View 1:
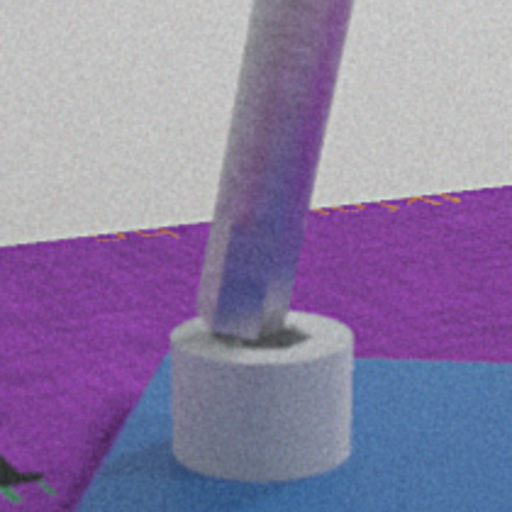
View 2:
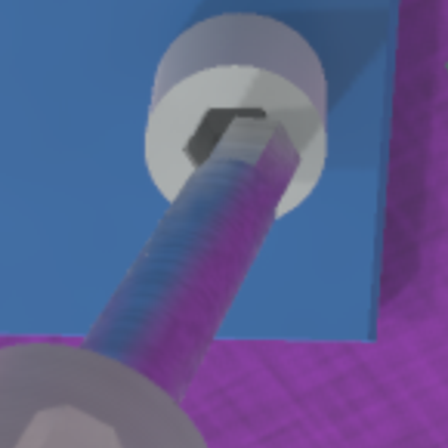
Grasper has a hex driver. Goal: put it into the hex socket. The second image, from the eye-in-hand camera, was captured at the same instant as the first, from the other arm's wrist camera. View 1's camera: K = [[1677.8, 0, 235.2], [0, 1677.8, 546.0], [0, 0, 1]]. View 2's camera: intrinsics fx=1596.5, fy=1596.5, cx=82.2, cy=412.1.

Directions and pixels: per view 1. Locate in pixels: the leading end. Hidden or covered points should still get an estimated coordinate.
[238, 325]
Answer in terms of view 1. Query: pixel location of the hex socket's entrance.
[261, 335]
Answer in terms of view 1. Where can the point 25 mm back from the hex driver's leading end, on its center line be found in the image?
[296, 33]
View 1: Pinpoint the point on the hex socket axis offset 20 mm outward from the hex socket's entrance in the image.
[262, 96]
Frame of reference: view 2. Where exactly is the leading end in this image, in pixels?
[258, 153]
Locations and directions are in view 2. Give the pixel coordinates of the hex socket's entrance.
[234, 148]
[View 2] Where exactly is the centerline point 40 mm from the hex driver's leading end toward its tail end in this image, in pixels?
[117, 395]
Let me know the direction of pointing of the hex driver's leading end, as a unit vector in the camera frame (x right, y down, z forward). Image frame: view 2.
[0.32, -0.52, 0.79]
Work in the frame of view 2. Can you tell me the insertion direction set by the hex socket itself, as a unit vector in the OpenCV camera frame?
[0.12, -0.62, 0.78]
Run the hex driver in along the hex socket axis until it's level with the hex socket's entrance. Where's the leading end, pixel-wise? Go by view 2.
[258, 148]
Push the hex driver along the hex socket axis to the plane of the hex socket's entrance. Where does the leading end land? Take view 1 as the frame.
[238, 334]
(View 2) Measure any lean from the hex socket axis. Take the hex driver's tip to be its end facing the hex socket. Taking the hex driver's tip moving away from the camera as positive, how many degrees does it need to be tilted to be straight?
-5°
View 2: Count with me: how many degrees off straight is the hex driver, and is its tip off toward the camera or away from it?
5 degrees, away from the camera.
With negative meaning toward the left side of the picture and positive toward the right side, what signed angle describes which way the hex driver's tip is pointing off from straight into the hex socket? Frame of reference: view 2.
+12°
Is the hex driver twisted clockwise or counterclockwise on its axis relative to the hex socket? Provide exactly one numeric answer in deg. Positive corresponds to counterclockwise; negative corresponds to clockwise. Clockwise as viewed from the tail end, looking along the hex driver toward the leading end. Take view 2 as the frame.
0
